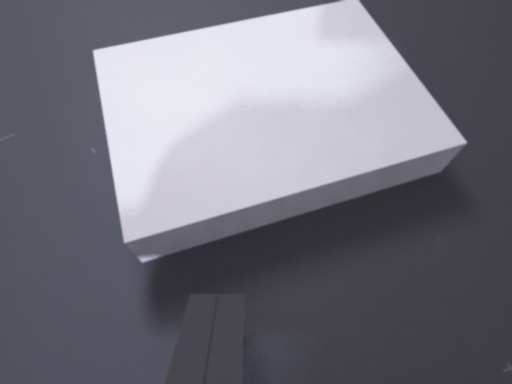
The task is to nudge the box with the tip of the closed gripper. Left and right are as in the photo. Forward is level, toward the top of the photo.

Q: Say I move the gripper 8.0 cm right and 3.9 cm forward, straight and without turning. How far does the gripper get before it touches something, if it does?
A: All the way
